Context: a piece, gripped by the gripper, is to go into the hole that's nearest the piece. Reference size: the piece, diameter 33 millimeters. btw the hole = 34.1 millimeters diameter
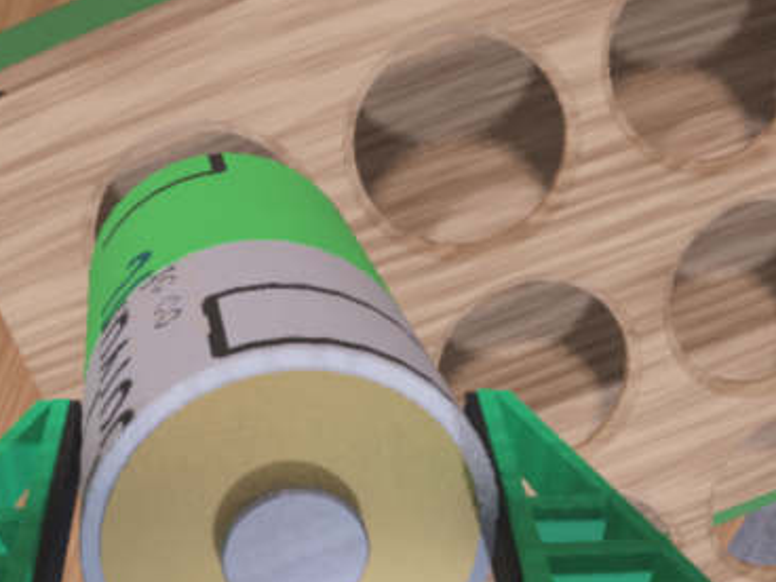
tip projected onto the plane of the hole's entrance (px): (212, 200)
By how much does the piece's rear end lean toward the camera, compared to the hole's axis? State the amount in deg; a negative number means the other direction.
-0.9
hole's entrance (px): (204, 240)
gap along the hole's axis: 39.4 mm
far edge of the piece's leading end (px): (238, 405)
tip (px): (224, 284)
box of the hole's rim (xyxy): [93, 132, 315, 343]
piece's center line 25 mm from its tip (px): (245, 364)
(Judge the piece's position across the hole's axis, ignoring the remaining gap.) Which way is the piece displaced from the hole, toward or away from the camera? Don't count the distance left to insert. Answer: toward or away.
toward
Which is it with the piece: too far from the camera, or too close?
Too close to the camera, 6.2 mm.
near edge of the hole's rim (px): (191, 133)
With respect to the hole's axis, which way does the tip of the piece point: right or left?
left
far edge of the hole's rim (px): (217, 342)
